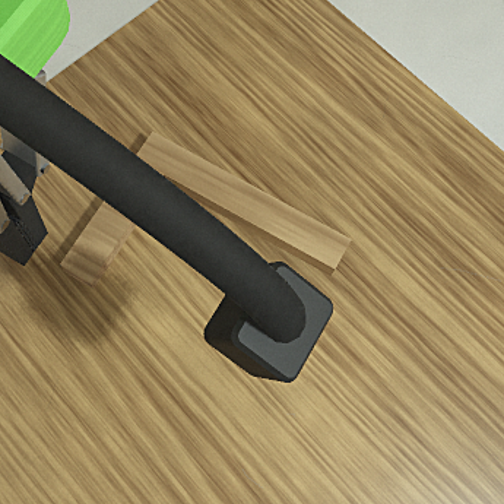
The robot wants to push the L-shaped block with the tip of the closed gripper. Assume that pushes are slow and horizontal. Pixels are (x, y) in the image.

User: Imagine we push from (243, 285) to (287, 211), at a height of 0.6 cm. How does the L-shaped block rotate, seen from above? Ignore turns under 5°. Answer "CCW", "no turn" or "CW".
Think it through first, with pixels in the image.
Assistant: In the image, it goes mostly up.
The center of mass is at (193, 209).
The push's line passes right of the center of mass.
Pushing up, right of the center of mass, turns it counterclockwise.
Answer: CCW
